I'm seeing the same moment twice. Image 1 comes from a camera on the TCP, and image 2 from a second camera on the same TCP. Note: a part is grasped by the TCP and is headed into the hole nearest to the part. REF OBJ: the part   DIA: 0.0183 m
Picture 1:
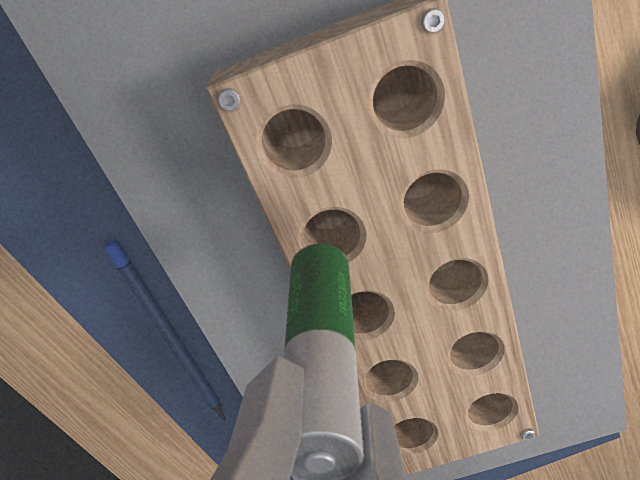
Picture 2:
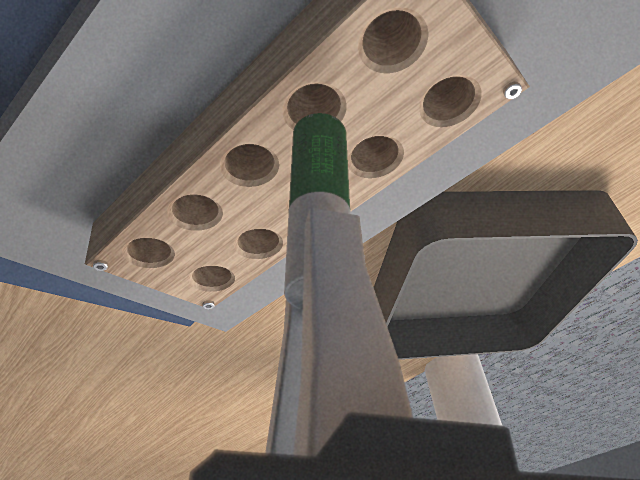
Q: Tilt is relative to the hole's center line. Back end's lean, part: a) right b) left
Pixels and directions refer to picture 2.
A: b

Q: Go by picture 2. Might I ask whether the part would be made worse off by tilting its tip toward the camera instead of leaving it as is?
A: No

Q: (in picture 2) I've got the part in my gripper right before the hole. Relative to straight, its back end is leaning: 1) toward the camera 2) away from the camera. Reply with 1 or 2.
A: 1

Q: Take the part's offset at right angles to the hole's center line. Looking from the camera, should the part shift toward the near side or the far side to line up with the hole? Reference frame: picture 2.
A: Far side

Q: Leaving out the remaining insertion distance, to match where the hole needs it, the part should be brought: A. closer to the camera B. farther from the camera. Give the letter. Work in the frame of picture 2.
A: B

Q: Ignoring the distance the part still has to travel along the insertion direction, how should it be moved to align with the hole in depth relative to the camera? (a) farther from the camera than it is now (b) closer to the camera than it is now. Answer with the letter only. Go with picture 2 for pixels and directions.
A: a
